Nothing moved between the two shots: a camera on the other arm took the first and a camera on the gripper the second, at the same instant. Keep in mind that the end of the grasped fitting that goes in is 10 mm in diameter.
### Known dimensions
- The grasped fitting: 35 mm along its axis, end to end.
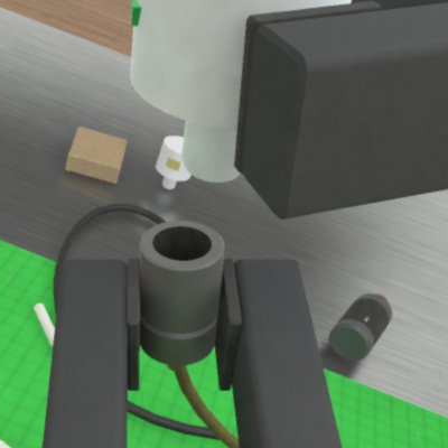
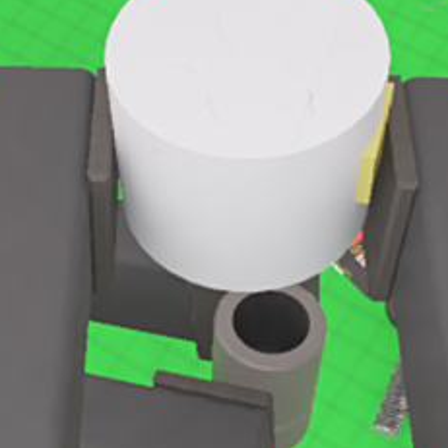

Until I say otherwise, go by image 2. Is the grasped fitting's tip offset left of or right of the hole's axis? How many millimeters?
left, 4.1 mm
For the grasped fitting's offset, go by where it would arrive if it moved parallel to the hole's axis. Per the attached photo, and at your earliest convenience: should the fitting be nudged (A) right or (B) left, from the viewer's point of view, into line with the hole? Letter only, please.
A
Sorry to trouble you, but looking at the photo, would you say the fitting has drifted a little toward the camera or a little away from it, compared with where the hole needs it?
toward
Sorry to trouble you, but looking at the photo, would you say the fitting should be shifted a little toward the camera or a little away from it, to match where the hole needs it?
away
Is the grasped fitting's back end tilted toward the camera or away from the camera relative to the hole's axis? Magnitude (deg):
toward, 4 deg
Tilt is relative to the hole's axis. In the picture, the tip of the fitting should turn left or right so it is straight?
left
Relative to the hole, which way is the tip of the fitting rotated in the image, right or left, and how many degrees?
Right, 2 degrees
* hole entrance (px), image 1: (182, 243)
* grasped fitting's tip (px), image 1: (212, 167)
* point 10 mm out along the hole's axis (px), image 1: (184, 192)
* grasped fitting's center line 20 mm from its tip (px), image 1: (234, 35)
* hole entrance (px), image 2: (271, 321)
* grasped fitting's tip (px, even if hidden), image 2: (244, 257)
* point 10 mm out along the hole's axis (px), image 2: (276, 275)
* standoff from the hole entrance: 16.7 mm
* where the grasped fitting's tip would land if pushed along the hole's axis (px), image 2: (237, 337)
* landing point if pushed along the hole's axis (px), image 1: (205, 255)
